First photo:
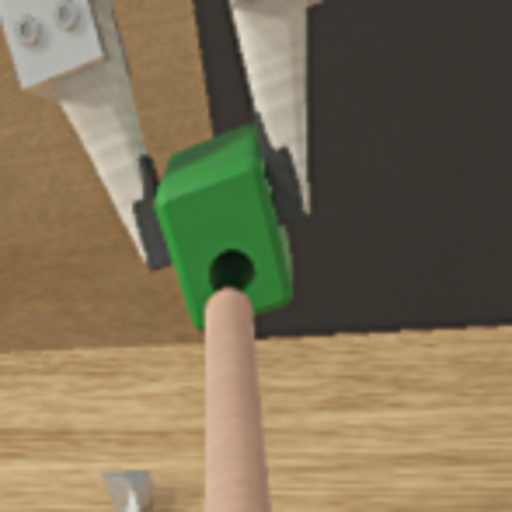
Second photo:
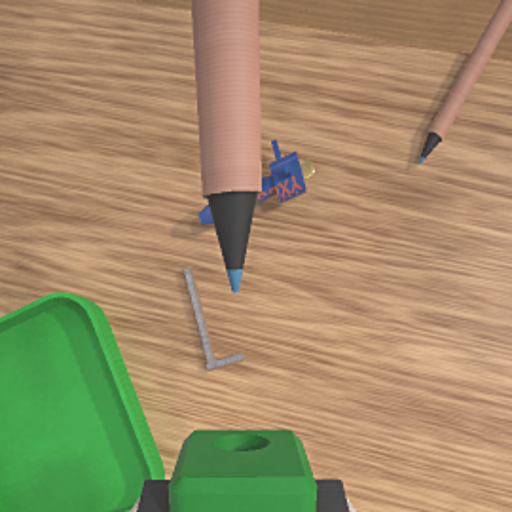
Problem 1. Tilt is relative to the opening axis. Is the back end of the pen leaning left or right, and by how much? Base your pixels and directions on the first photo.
Right, 2°
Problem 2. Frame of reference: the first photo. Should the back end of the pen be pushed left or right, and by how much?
Left, 2°
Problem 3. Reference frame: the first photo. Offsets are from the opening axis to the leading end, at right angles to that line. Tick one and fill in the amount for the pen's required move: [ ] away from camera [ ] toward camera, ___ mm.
Away from camera, 4.4 mm
